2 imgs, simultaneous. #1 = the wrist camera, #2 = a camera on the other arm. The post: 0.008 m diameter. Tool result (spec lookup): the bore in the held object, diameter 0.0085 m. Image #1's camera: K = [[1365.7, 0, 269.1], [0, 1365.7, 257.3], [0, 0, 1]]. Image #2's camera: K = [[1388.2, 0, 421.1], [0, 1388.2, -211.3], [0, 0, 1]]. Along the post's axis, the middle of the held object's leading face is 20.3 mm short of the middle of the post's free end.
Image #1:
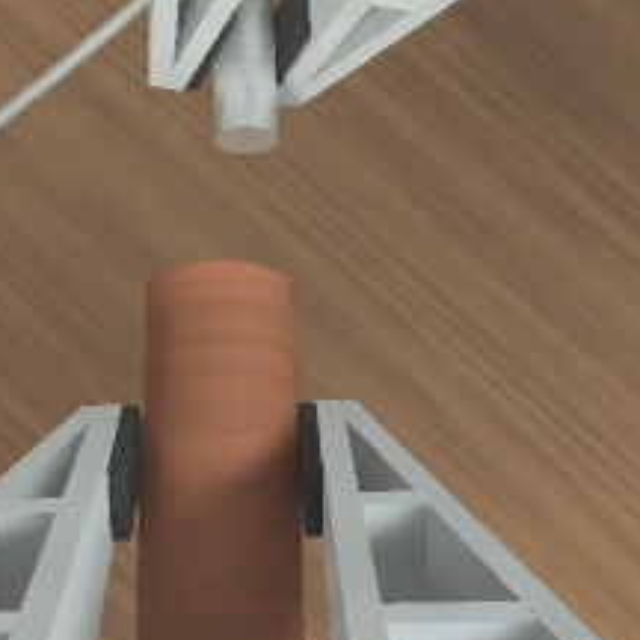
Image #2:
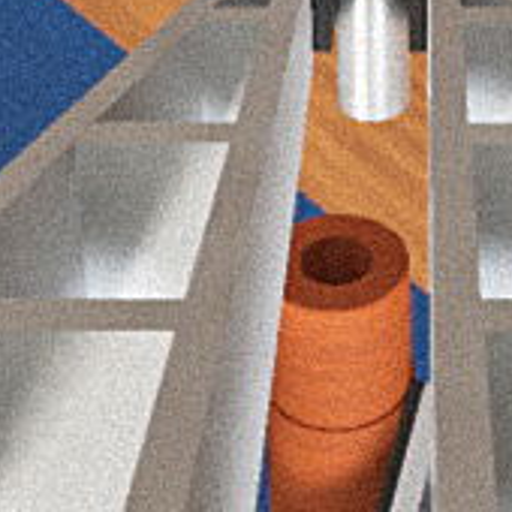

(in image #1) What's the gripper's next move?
Shift the held object 3.6 mm right and 3.5 mm away from the camera. Then push it straight on.
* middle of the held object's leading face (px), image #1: (217, 283)
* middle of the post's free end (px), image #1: (246, 140)
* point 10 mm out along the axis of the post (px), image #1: (247, 213)
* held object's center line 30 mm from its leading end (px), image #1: (219, 540)
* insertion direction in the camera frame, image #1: [-0.02, -0.94, 0.35]
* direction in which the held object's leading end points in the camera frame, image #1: [-0.02, -0.94, 0.35]
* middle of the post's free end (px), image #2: (374, 99)
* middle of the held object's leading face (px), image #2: (336, 260)
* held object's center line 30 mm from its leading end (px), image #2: (341, 456)
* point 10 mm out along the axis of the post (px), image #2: (375, 173)
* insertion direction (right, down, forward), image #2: [0.00, -0.93, -0.36]
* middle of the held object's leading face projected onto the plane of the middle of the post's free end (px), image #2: (332, 110)
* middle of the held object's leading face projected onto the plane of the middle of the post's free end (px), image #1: (216, 128)
